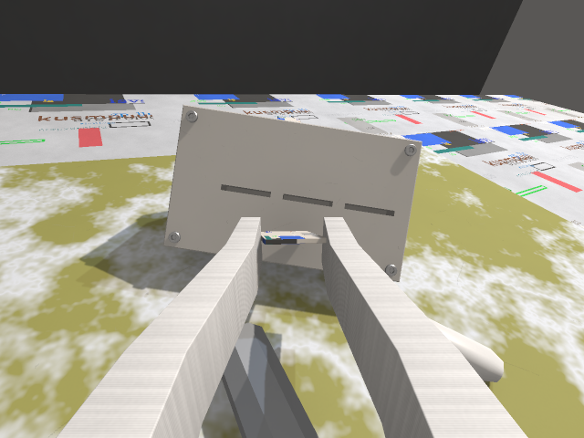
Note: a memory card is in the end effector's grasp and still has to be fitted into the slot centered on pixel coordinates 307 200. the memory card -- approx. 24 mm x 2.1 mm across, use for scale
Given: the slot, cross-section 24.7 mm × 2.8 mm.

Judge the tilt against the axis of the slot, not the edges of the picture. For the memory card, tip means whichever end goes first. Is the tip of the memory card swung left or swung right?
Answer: It's swung left.

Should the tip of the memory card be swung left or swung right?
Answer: It should be swung right.

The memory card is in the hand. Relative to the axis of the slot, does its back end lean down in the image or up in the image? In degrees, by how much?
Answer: down, 1°

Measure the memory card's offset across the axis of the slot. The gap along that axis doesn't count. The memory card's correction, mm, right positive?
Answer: 12.4 mm

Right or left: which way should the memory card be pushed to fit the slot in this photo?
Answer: It should be pushed to the right.

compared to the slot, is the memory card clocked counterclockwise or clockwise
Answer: counterclockwise

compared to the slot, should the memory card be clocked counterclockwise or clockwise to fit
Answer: clockwise

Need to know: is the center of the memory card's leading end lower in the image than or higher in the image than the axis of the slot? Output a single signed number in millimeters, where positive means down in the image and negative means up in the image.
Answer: 16.1

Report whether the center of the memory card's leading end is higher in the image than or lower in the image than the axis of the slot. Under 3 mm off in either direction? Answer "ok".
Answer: lower

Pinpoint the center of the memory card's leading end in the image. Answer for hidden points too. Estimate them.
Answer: [282, 233]

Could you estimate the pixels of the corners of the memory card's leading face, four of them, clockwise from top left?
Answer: [257, 231], [306, 230], [306, 235], [257, 236]

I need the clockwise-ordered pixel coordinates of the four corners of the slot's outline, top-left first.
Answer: [283, 193], [333, 201], [332, 206], [282, 199]

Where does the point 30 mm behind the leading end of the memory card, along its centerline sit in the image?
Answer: [295, 240]

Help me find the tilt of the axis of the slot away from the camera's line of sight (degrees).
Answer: 4°

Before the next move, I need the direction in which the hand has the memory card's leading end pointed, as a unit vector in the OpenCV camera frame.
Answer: [-0.20, -0.05, 0.98]

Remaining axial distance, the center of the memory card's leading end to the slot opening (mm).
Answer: Can't tell exactly when looking along the axis: roughly 0 to 7 mm. A look from the side would settle it.

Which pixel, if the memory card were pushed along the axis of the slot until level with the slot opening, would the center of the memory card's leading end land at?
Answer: [282, 233]

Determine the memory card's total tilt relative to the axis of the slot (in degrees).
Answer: 11°
